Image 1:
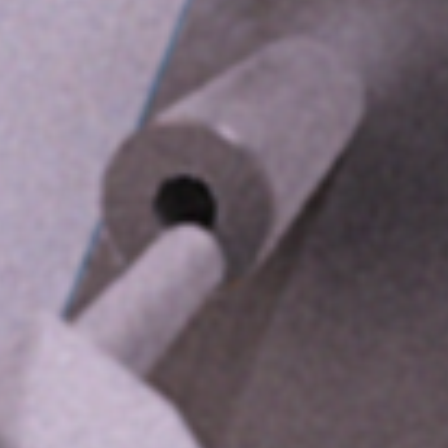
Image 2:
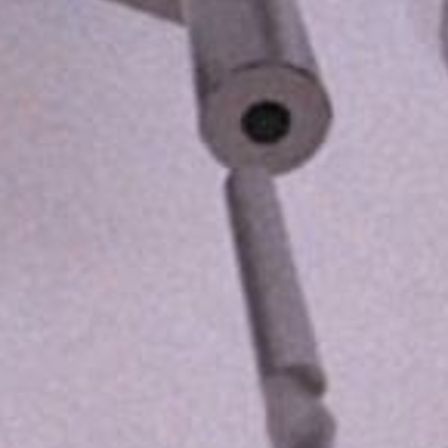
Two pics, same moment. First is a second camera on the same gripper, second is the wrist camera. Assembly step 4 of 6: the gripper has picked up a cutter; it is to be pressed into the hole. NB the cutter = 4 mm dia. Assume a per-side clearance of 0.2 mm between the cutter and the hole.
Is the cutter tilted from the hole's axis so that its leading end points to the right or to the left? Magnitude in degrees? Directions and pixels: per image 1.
Right, 1.0°
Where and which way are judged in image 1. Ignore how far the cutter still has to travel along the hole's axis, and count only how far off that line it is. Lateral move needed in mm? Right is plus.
-2.6 mm
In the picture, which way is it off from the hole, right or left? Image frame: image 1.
right
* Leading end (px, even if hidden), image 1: (190, 259)
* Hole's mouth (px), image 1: (184, 208)
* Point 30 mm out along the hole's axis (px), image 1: (47, 339)
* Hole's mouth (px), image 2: (266, 123)
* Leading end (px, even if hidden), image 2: (248, 184)
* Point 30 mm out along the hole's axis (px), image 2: (318, 351)
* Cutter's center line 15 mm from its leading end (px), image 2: (274, 301)
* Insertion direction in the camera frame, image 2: [-0.25, -0.45, 0.86]
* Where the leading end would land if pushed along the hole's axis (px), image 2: (235, 118)
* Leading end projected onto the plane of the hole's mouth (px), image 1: (225, 220)
